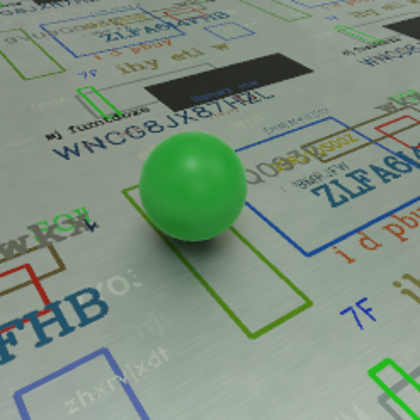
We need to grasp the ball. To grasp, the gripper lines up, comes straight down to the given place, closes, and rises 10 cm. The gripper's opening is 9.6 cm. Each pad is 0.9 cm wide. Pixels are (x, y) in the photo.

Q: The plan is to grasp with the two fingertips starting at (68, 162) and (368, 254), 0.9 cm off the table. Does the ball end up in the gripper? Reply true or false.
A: true
